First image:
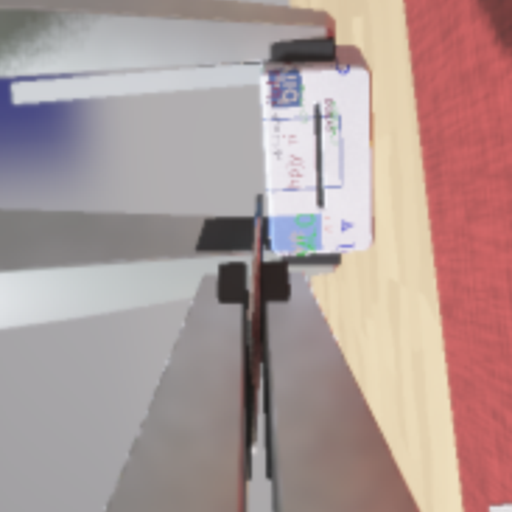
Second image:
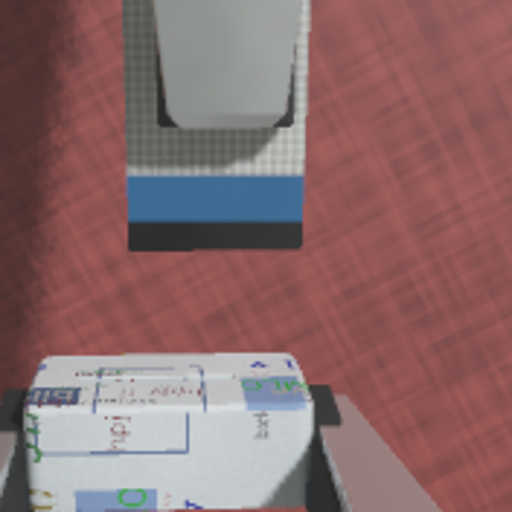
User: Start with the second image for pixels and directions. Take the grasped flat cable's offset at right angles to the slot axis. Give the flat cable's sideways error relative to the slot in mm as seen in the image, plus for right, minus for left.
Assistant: +8.3 mm
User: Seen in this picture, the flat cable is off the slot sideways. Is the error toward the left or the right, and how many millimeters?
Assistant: Toward the right, 8.3 mm
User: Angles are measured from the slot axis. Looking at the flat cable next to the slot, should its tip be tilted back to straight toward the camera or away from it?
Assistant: Its tip should be tilted back toward the camera.
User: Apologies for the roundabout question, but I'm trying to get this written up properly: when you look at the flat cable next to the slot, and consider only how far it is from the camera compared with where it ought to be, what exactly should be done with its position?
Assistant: Move it farther from the camera
